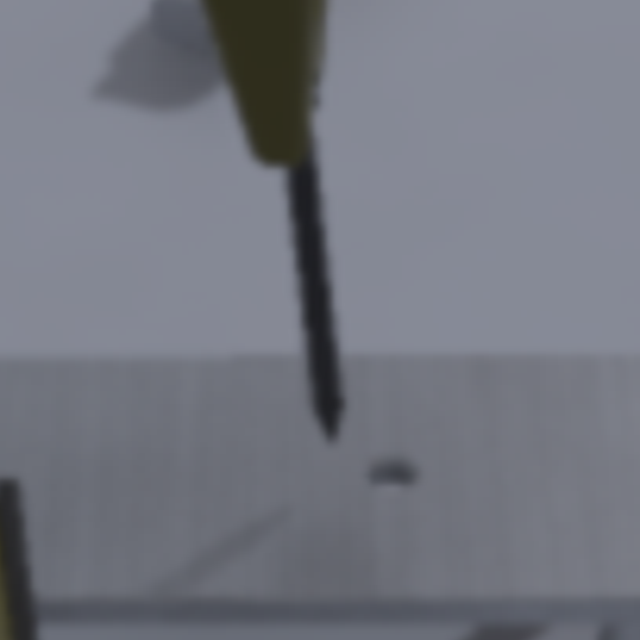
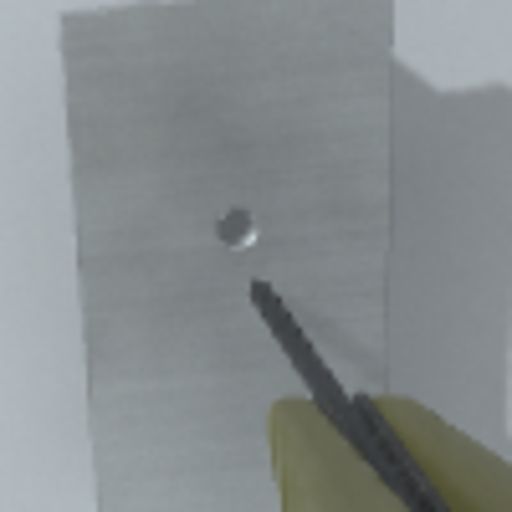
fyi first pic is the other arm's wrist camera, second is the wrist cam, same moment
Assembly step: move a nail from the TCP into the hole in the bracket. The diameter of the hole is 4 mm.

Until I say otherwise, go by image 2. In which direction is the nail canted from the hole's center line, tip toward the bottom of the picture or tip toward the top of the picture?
Up

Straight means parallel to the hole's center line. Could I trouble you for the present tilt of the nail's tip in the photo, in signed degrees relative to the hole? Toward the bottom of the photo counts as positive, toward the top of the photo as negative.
-6°

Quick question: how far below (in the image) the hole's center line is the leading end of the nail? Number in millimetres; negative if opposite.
+5.1

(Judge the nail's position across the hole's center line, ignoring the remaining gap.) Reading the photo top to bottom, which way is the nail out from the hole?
Toward the bottom

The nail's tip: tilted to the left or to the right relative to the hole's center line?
Left

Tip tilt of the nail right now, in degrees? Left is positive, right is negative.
+4°
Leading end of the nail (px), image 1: (332, 444)
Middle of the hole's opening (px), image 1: (390, 472)
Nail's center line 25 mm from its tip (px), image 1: (306, 212)
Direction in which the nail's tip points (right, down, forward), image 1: [0.16, 0.69, 0.70]
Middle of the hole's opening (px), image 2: (237, 228)
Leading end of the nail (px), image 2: (252, 280)
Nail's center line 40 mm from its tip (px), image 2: (357, 437)
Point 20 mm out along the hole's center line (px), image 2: (268, 272)
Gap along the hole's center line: 3.9 mm
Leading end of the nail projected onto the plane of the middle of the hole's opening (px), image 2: (247, 271)
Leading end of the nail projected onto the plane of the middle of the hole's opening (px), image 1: (331, 479)

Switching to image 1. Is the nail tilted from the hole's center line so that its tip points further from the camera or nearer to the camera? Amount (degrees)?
Further, 4°

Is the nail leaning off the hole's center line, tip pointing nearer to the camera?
No
